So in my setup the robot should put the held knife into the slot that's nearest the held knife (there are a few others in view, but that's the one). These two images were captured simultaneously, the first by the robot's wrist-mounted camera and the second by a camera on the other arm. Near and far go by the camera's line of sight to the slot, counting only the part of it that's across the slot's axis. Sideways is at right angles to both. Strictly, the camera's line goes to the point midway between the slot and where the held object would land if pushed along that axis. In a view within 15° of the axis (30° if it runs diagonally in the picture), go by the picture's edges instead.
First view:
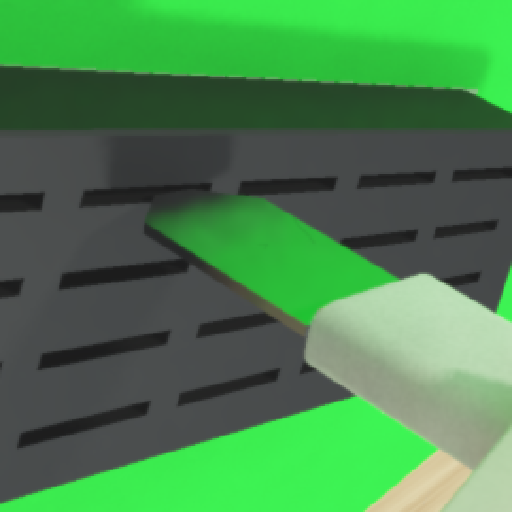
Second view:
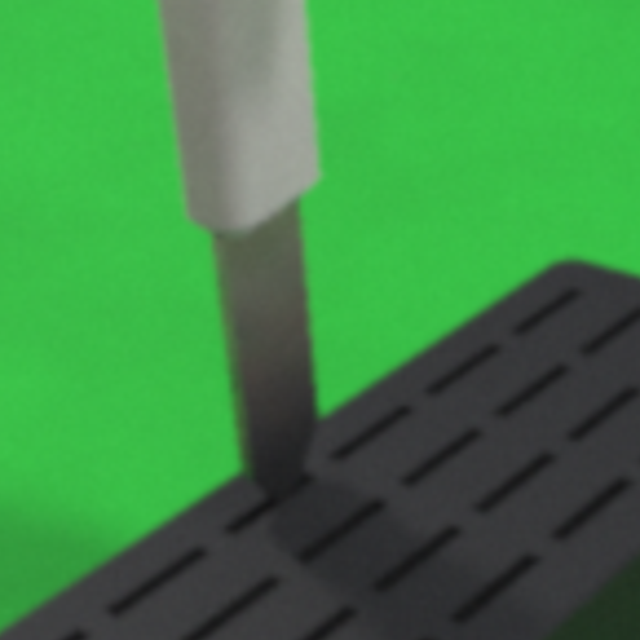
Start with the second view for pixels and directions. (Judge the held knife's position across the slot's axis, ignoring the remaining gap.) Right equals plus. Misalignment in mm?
2 mm
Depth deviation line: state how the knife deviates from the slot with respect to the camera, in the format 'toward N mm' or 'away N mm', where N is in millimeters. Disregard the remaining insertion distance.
away 2 mm
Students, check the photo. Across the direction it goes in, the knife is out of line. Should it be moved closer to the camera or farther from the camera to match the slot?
Closer
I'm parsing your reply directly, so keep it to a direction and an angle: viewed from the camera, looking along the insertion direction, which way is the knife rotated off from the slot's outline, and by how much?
counterclockwise 8°
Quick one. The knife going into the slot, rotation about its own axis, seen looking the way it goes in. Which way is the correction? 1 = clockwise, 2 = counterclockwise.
1
